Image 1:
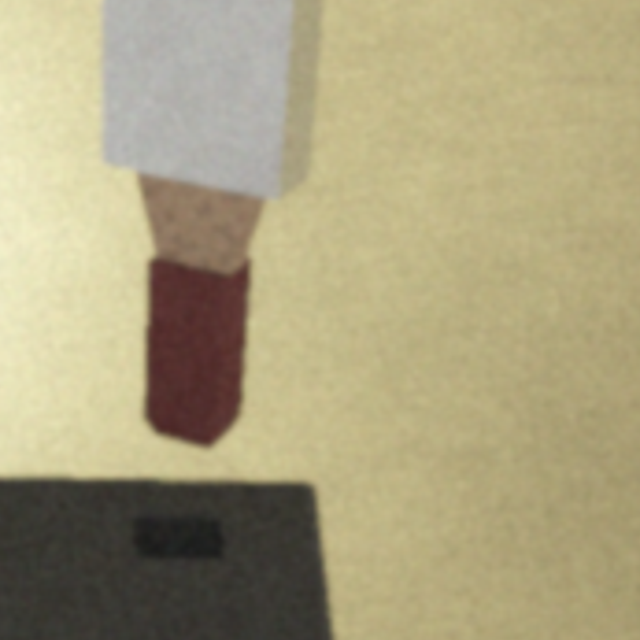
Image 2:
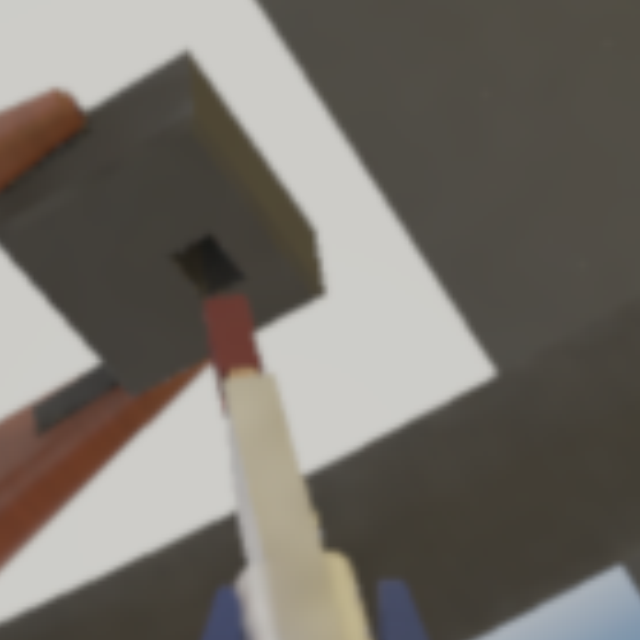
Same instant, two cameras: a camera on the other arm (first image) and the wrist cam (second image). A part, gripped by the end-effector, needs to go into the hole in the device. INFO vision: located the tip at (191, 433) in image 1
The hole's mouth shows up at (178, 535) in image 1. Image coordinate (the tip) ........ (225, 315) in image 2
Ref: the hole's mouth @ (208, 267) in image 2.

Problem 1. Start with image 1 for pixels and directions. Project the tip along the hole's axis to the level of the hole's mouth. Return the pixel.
(187, 526)
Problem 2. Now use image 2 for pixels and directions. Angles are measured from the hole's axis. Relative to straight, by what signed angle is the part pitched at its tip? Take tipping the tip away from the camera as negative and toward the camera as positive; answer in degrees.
-2°
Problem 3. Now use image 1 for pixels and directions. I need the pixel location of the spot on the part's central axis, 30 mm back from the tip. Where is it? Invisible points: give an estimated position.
(209, 65)
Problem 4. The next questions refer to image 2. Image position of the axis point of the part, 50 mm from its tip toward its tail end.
(296, 614)
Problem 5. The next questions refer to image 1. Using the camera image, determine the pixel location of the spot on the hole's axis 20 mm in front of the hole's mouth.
(186, 331)
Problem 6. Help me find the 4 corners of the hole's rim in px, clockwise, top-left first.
(135, 514), (222, 516), (223, 557), (133, 555)
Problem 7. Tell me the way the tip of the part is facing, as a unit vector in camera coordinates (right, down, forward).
[-0.01, 0.83, 0.55]
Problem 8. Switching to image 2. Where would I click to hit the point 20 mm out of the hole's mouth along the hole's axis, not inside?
(216, 371)
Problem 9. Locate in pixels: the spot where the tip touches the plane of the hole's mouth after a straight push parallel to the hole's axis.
(220, 267)
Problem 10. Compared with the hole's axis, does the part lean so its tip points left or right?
Left
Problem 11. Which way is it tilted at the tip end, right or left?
left
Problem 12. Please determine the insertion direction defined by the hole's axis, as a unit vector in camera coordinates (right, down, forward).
[-0.07, -0.69, 0.72]
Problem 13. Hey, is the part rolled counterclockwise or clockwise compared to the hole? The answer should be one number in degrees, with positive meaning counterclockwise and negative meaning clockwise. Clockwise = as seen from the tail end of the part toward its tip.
-29
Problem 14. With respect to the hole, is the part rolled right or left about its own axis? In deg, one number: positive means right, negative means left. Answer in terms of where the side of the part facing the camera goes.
29
